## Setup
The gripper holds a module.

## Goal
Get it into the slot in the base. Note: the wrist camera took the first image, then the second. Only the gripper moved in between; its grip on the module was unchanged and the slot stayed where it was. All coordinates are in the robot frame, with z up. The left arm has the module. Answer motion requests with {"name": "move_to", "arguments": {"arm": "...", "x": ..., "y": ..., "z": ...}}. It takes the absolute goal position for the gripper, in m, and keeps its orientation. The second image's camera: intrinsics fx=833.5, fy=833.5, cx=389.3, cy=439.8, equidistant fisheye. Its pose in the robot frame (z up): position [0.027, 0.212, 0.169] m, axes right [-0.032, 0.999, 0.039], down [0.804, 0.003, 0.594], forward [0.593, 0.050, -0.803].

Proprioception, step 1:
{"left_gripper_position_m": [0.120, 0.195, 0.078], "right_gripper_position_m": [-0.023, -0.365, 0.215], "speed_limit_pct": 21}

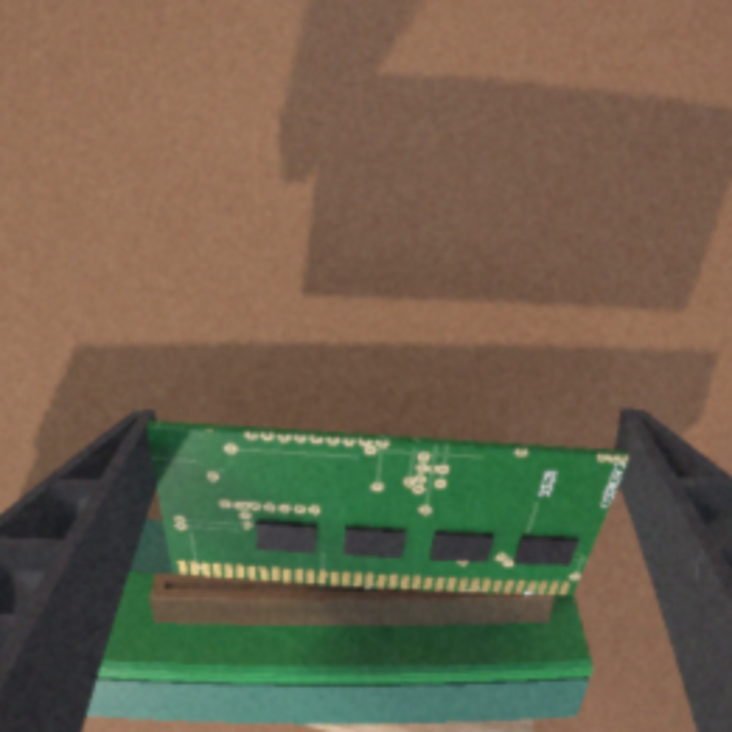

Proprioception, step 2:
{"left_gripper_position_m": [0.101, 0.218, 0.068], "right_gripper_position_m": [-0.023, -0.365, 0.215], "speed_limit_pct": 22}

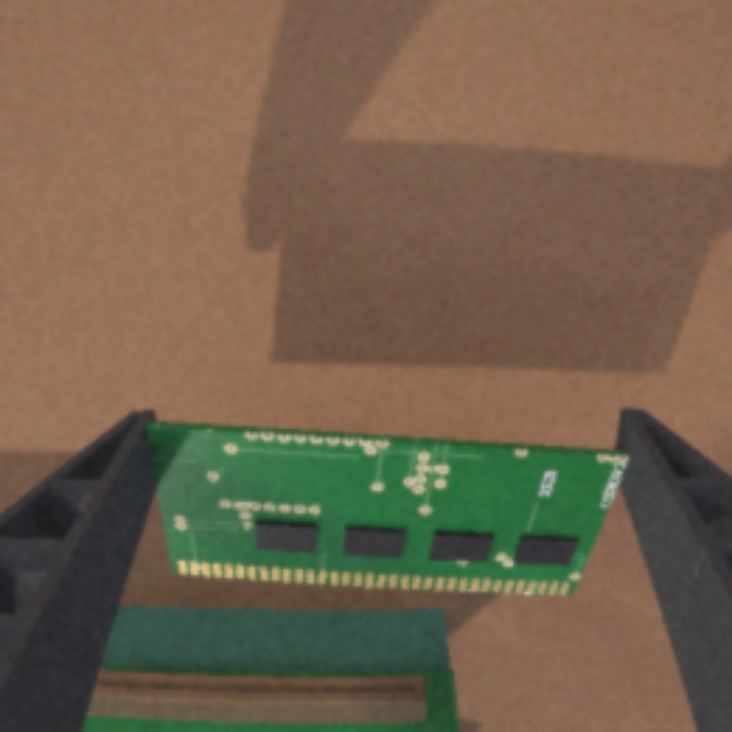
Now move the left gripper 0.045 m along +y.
{"name": "move_to", "arguments": {"arm": "left", "x": 0.101, "y": 0.263, "z": 0.068}}
